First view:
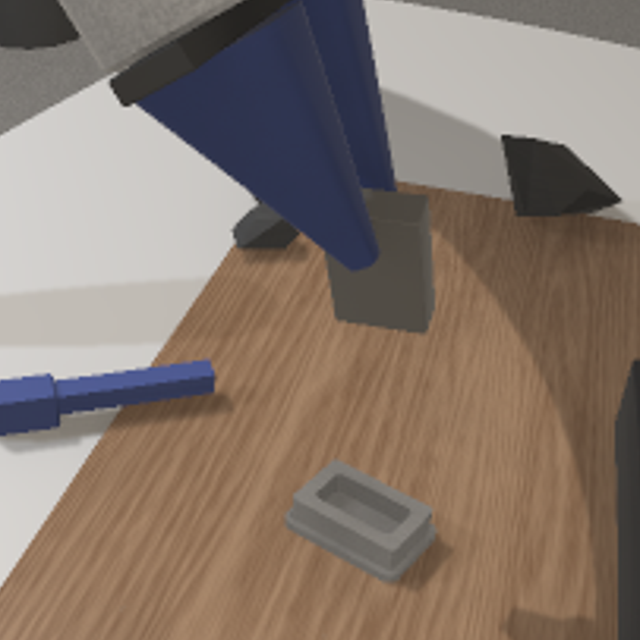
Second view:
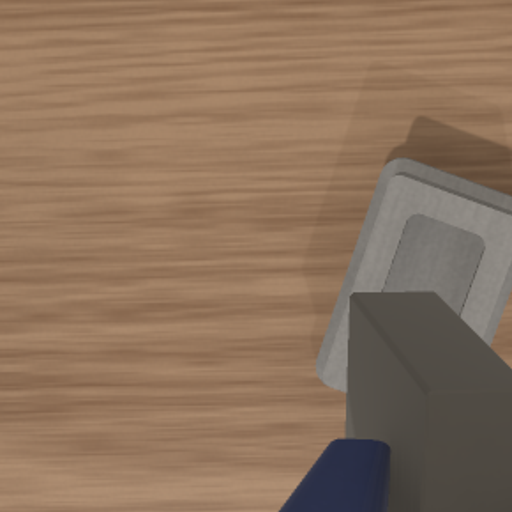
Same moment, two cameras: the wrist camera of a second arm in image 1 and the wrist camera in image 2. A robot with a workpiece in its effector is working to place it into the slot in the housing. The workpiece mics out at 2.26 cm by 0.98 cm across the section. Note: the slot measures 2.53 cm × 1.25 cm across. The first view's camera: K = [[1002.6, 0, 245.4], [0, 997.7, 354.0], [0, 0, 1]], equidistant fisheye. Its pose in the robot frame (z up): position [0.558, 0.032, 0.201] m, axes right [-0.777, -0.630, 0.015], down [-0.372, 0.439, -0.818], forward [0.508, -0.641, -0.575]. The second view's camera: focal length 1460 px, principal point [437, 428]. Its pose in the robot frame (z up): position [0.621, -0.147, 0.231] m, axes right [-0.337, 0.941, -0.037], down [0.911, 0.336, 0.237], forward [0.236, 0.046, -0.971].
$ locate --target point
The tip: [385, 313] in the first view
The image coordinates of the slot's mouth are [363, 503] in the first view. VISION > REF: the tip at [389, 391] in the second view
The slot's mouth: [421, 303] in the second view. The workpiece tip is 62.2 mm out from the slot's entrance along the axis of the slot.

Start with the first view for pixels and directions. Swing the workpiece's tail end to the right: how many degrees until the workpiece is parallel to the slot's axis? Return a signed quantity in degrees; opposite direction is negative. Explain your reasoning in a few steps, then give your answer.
Tip at [385, 313]
30 mm back along its center line: [375, 220]
If it were straight, that would be at [397, 201]
The difference has a component of 19.8 px to the left
At about 4.51 px/mm, that's 19.8 / 4.51 = 4.4 mm
Its tail end leans asin(4.4 / 30) = 8° that way, so its tip points to the right
Answer: +8
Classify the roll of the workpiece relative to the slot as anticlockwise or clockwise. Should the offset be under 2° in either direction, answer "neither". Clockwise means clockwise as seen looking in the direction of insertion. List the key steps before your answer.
Across its tip, its midline runs from [340, 306] to [431, 320]
Matched to the slot, that would run from [346, 297] to [425, 330]
So it's rolled about 17° anticlockwise
Answer: Anticlockwise
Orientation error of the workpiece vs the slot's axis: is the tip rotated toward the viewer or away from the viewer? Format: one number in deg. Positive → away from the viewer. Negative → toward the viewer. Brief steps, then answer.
If it were straight, the workpiece would be seen about 58° from end-on
It's seen about 43° from end-on
Its tail end leans 58 - 43 = 15° toward the viewer, so its tip points away from the viewer
Answer: +15
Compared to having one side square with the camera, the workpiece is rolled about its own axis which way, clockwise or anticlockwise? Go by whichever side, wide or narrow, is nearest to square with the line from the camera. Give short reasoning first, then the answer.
Across its tip, its midline runs from [340, 306] to [431, 320]
Square to the camera, that would run from [338, 318] to [432, 308]
So it's rolled about 20° clockwise
Answer: Clockwise
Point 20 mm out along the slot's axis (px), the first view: [370, 448]
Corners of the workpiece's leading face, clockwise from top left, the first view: [346, 292], [435, 305], [426, 335], [334, 321]
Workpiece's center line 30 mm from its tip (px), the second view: [459, 490]
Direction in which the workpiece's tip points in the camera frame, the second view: [-0.25, -0.33, 0.91]
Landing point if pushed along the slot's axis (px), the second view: [417, 304]
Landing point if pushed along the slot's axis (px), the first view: [363, 501]
